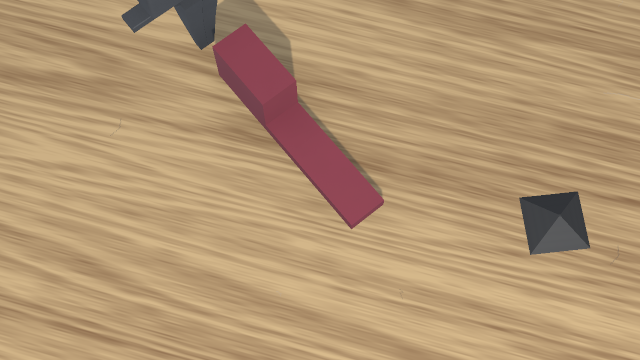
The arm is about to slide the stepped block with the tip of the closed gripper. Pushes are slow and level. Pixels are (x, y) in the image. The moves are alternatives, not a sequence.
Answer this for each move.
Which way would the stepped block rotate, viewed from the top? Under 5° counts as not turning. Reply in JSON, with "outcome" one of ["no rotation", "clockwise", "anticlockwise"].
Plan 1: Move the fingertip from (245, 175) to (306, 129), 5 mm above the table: {"outcome": "anticlockwise"}
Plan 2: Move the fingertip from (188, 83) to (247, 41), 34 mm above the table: {"outcome": "clockwise"}
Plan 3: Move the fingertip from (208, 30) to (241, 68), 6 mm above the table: {"outcome": "no rotation"}
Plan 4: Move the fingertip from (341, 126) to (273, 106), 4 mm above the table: {"outcome": "clockwise"}
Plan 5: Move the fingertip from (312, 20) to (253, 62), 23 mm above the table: {"outcome": "anticlockwise"}
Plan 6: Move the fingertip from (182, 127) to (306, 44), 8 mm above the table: {"outcome": "clockwise"}
